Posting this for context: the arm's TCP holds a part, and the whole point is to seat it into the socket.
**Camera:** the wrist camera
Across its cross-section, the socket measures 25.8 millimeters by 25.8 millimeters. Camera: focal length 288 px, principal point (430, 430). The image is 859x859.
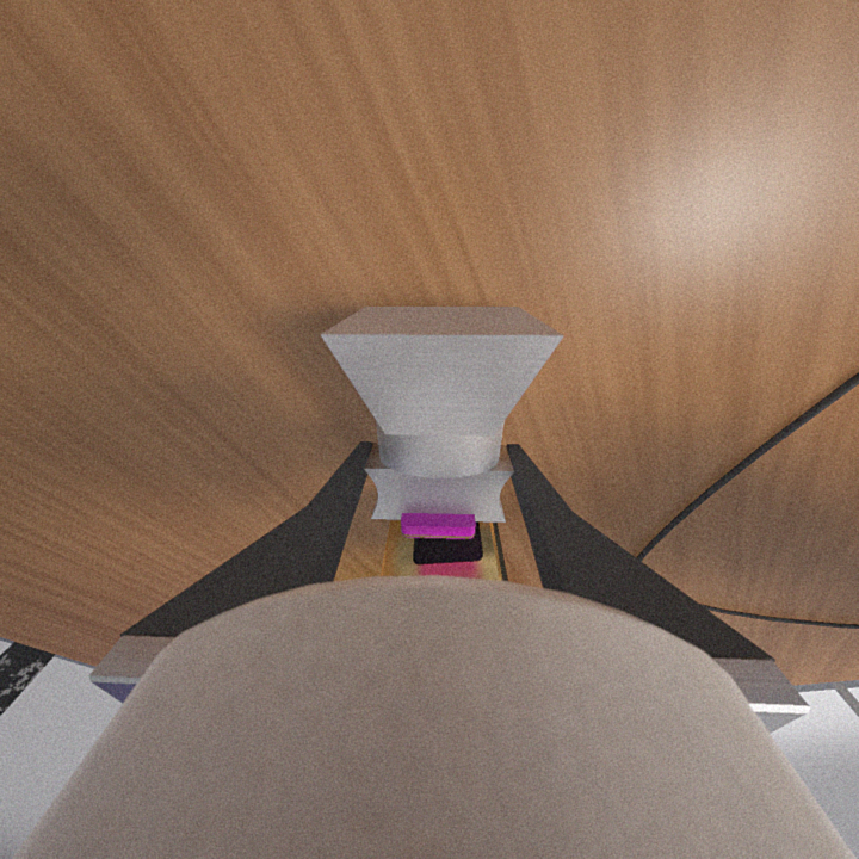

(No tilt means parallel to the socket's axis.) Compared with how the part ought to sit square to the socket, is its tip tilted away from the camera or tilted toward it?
Toward it
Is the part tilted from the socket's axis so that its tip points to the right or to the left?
left
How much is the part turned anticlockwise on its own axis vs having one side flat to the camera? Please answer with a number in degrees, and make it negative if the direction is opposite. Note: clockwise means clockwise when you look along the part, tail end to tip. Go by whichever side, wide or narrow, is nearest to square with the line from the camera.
0
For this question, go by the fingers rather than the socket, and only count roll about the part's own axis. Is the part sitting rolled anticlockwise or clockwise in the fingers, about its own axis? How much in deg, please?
0°
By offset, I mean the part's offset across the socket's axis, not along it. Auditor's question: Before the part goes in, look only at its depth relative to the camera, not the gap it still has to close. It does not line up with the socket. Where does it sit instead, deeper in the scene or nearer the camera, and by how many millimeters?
Deeper in the scene, 2.2 mm
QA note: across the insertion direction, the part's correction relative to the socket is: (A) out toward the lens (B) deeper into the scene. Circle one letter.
A
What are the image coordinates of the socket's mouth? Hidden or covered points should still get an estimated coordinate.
(446, 531)
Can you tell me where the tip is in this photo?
(438, 517)
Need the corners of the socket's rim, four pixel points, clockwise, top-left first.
(416, 508), (476, 503), (484, 561), (411, 565)
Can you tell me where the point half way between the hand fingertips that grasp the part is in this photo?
(439, 449)
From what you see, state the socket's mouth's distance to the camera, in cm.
12.0 cm
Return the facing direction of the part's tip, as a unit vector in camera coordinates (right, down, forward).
[0.00, 0.86, 0.51]
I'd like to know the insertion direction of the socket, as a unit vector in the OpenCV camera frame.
[0.16, 0.81, 0.57]
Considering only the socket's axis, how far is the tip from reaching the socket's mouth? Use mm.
6.7 mm
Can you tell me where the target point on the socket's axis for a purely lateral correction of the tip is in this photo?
(444, 521)
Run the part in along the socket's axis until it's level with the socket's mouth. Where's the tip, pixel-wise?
(440, 528)
